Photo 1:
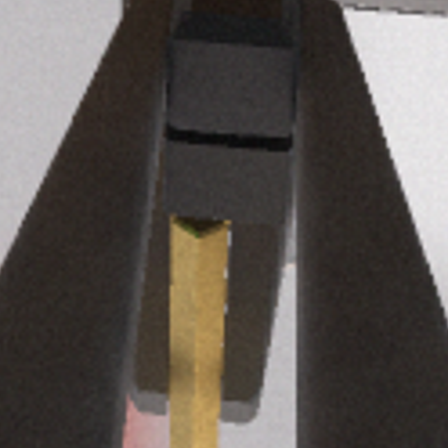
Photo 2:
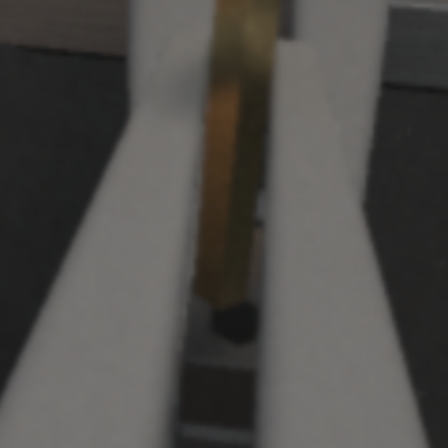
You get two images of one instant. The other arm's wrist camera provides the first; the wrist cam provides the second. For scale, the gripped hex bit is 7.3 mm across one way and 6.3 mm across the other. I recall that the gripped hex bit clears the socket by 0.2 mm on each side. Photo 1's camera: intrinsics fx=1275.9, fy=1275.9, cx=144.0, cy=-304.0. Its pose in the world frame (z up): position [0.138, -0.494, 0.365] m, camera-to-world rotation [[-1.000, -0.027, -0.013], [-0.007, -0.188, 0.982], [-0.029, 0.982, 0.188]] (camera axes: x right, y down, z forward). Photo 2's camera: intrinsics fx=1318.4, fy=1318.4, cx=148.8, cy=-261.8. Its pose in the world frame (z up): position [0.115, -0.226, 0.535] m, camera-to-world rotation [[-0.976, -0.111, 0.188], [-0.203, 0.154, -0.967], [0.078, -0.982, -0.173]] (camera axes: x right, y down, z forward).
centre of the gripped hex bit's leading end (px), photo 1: (200, 207)
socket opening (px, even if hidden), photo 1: (226, 175)
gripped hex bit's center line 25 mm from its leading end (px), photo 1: (197, 333)
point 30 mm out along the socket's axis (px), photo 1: (213, 380)
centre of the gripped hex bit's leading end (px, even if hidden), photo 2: (220, 285)
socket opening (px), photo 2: (239, 319)
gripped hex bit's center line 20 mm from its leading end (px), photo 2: (231, 170)
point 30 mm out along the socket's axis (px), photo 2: (257, 108)
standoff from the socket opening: 6 mm
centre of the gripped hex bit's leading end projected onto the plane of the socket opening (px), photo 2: (217, 327)
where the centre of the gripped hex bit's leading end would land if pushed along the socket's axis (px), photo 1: (203, 161)
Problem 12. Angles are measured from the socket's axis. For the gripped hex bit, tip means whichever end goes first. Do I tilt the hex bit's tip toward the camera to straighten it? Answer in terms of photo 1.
No.
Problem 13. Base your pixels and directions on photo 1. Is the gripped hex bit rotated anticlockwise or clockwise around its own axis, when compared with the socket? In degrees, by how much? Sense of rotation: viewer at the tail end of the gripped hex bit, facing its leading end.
anticlockwise, 0.2 degrees
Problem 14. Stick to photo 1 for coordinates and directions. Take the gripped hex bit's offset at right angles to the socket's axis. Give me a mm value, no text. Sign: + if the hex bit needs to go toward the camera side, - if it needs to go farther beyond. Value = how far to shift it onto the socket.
2
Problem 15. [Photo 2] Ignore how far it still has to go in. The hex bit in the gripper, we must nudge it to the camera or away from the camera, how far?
Away from the camera, 2 mm.
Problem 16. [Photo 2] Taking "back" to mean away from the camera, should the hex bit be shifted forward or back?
back
